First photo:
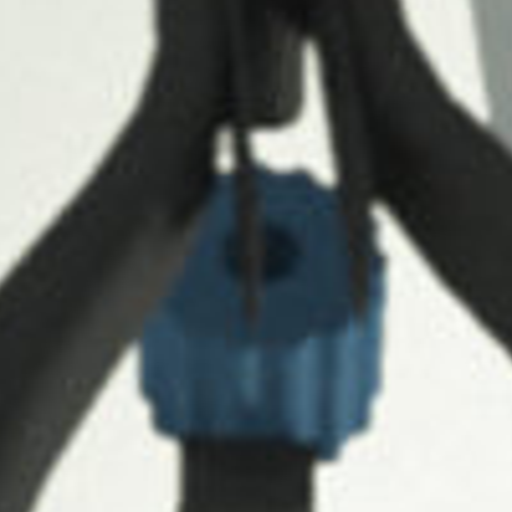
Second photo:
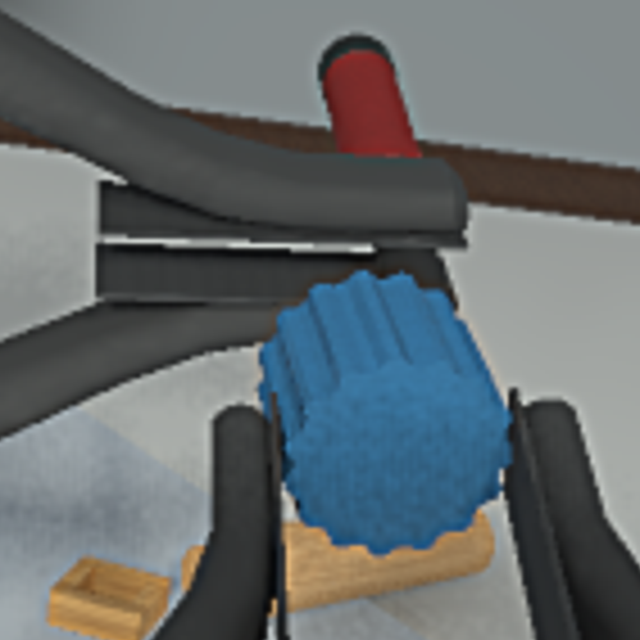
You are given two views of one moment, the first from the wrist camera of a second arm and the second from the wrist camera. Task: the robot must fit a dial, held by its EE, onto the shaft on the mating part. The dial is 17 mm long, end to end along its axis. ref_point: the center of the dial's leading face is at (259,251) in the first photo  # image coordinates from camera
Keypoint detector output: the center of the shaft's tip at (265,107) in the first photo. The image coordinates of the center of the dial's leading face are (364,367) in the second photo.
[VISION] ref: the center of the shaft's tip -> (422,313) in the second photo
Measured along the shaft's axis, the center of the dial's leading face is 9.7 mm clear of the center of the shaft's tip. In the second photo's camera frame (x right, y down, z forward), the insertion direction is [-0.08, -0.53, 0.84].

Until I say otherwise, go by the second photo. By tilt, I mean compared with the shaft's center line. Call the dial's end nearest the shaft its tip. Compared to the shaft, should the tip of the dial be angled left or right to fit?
Right.
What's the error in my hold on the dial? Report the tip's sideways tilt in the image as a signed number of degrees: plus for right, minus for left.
-5°
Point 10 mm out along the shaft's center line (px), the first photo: (262,197)
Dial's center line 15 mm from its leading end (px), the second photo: (395,449)
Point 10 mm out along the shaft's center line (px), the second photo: (437,364)
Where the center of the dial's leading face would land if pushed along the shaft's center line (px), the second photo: (354,317)
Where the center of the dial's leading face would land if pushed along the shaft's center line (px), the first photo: (262,163)
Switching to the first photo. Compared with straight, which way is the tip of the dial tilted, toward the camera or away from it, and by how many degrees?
Toward the camera, 5°
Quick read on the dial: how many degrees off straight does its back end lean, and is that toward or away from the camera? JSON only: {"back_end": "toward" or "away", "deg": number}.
{"back_end": "away", "deg": 5}
